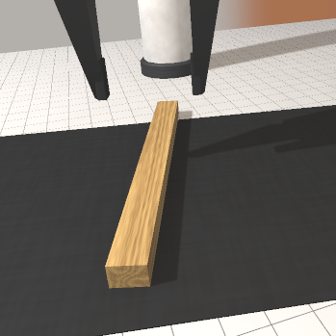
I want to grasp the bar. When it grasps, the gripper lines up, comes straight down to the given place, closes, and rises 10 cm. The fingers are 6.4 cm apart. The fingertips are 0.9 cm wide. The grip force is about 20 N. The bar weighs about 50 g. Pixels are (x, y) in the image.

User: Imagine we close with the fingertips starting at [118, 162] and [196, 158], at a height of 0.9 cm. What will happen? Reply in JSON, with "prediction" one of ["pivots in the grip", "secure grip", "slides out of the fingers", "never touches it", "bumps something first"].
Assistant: {"prediction": "secure grip"}
